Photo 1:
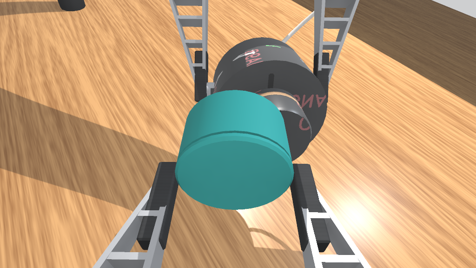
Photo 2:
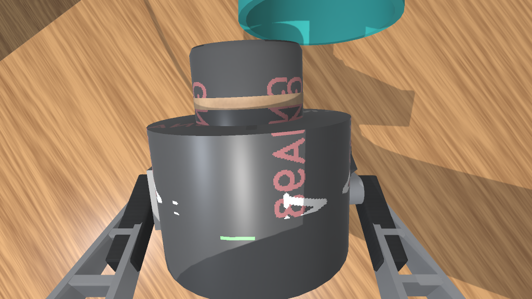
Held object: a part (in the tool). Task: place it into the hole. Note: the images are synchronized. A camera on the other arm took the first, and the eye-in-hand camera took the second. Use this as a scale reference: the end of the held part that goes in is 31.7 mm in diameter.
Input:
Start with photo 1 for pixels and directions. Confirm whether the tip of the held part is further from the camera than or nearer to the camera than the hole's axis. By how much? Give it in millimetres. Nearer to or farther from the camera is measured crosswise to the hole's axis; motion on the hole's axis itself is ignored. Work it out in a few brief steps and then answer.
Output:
Photo 1: tip at (276, 140), hole at (235, 131)
Photo 2: tip at (245, 48), hole at (316, 22)
Let g be the gap along the axis, d the offset away from photo 1's camera, and s the offset to the right in photo 1
s ≈ 17.1 mm
In photo 1 it looks -3.6 mm out along the axis: 0.68 g - 0.73 d + 0.09 s = -3.6
In photo 2 it looks 5.6 mm out along the axis: 0.94 g + 0.32 d - 0.11 s = 5.6
Solving: g = 4.2 mm, d = 11.0 mm
So: 11.0 mm further

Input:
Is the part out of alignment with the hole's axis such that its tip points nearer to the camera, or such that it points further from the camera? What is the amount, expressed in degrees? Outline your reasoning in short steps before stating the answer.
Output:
Tip at (276, 140)
50 mm back along its center line: (261, 91)
If it were straight, that would be at (267, 79)
The difference has a component of 10.7 px further from the camera
At about 1.44 px/mm, that's 10.7 / 1.44 = 7.4 mm
Its rear end leans asin(7.4 / 50) = 9° that way, so its tip points nearer to the camera
So: 9 degrees nearer
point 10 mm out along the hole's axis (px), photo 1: (235, 115)
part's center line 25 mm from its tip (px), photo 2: (251, 134)
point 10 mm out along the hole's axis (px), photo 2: (316, 62)
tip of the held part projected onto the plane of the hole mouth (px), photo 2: (245, 33)
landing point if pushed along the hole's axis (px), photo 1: (277, 147)
